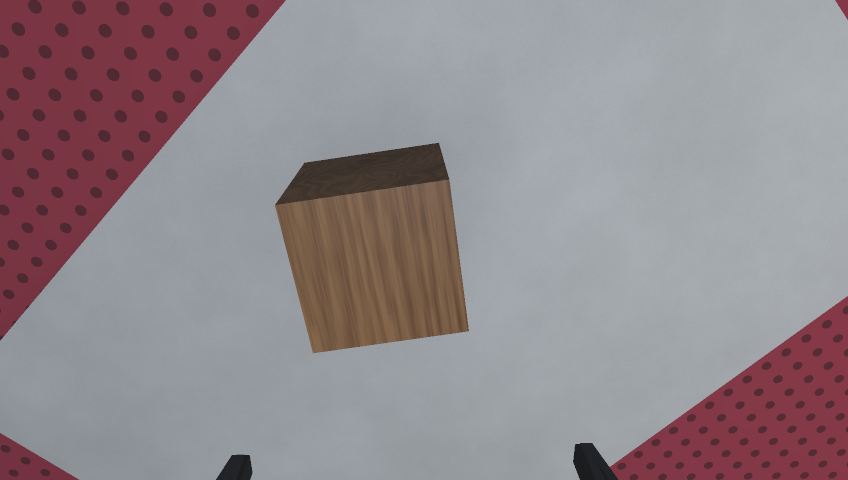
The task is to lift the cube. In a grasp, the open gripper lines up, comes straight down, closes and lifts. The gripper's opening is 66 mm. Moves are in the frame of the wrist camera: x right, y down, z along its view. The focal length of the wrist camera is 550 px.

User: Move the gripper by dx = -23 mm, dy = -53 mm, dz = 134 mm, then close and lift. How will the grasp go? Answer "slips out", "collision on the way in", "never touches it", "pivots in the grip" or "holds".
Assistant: collision on the way in

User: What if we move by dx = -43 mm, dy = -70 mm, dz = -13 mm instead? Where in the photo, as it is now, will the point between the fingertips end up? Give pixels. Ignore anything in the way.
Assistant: (175, 97)

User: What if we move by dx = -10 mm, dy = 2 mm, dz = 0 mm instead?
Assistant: (363, 465)

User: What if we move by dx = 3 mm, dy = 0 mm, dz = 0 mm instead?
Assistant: (430, 457)

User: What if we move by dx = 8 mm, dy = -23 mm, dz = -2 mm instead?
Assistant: (455, 348)

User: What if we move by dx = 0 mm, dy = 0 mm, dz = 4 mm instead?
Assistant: (414, 450)

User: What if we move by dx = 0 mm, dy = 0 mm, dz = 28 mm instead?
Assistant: (415, 414)
